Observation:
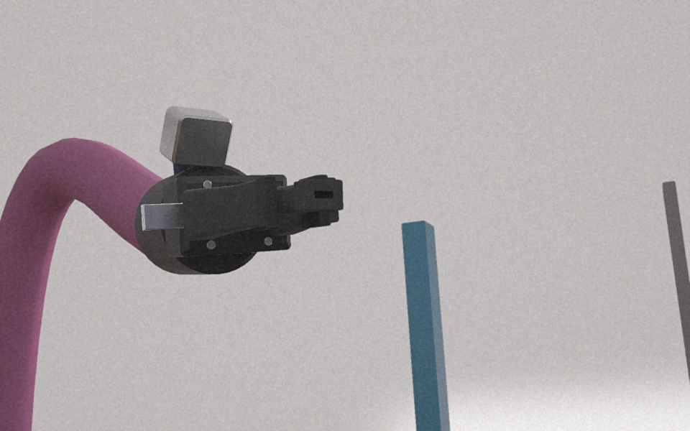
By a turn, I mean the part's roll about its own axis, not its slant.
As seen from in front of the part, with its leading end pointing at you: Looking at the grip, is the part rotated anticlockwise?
No
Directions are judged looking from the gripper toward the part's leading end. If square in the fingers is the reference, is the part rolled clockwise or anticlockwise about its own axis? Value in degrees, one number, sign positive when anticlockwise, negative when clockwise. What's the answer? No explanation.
2
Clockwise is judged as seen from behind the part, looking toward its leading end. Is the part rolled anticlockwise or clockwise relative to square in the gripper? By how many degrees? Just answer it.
Anticlockwise, 2°
